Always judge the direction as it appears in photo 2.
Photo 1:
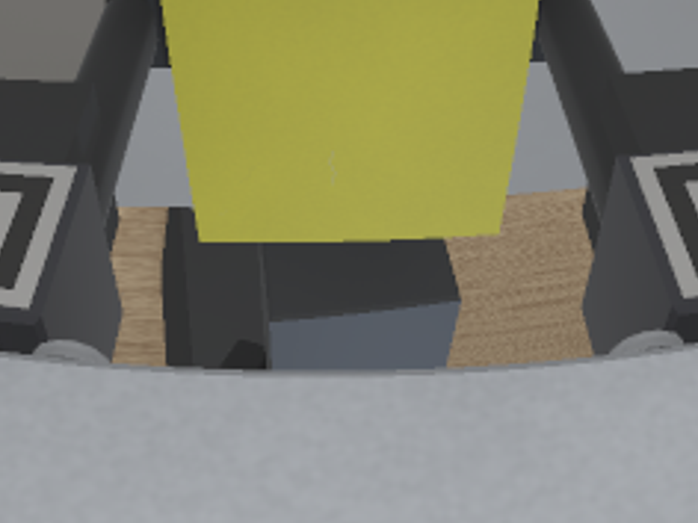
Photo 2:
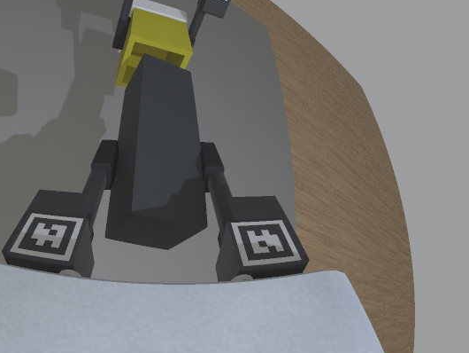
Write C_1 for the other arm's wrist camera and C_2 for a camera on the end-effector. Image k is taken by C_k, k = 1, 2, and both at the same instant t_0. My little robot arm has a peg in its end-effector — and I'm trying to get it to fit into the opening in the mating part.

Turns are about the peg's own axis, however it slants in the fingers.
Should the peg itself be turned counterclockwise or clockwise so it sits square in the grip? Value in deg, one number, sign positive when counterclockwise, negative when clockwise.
25
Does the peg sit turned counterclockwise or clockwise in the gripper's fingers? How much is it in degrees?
clockwise, 25°
